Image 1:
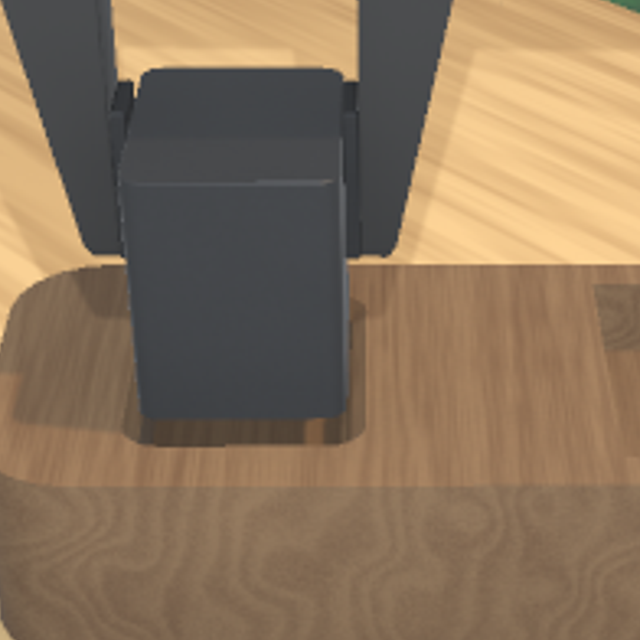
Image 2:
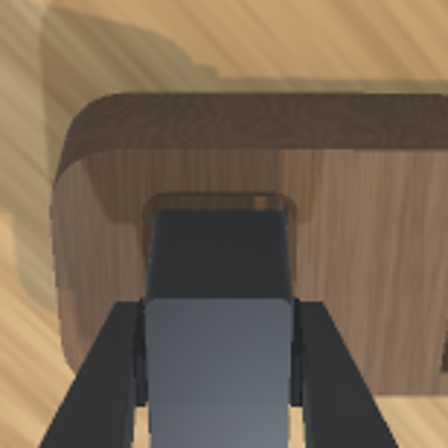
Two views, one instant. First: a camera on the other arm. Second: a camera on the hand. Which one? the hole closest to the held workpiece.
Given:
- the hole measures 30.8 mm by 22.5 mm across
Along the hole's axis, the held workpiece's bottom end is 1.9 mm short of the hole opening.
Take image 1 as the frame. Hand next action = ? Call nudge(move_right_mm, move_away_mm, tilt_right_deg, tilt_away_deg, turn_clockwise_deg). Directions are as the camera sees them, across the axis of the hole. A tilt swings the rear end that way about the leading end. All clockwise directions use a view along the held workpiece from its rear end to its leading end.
nudge(0.0, 0.0, 0, 0, 0)
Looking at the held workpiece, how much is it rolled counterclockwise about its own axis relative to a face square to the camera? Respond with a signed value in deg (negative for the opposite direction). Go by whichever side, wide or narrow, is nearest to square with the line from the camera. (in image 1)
-4
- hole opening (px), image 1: [249, 365]
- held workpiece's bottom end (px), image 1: [248, 350]
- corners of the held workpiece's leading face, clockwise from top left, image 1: [160, 288], [349, 288], [346, 419], [137, 420]
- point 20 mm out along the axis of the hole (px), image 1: [241, 199]
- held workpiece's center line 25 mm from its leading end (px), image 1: [236, 136]
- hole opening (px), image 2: [220, 280]
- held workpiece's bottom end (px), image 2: [220, 287]
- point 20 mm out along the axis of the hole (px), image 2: [219, 350]
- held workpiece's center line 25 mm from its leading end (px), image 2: [218, 375]
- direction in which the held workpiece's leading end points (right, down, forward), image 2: [0.00, -0.57, 0.82]
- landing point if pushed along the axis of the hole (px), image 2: [220, 280]
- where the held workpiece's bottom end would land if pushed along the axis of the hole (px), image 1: [249, 365]
